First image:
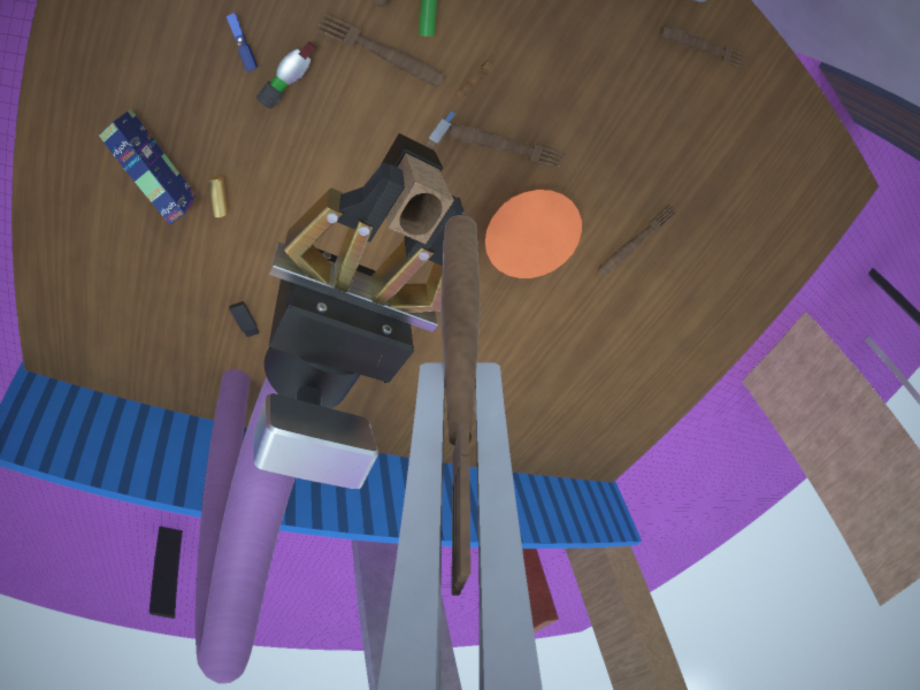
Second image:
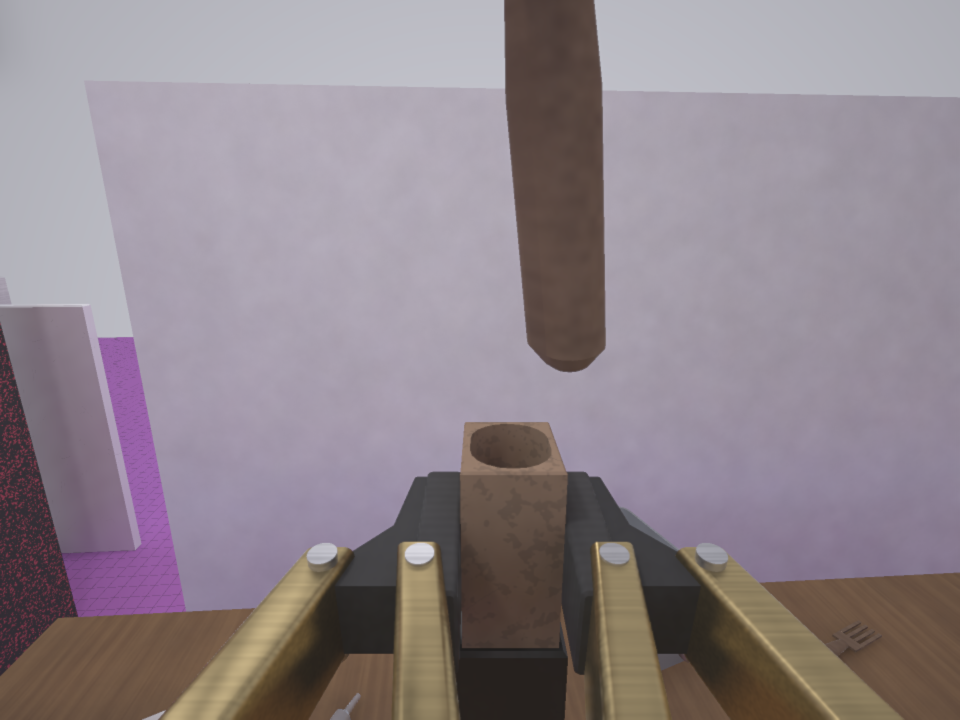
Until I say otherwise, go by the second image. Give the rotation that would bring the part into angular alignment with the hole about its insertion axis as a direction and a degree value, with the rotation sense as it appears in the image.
clockwise 27 deg
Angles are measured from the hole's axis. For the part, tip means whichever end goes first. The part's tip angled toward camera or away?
away
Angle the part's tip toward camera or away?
toward
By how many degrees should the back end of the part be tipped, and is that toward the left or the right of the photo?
6°, toward the right.
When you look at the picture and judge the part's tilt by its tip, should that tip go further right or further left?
The tip should go further left.
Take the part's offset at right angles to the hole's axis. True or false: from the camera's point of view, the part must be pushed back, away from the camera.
False
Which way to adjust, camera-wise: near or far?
Near.
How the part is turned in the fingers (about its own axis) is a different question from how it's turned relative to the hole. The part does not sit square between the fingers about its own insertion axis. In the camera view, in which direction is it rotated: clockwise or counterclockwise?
Clockwise
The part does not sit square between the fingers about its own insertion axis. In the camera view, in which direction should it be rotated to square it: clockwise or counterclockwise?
Counterclockwise
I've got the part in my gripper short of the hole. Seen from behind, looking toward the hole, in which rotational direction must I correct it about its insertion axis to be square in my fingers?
Counter-clockwise
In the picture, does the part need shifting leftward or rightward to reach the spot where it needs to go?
It needs shifting leftward.
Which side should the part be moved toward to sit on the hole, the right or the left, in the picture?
left
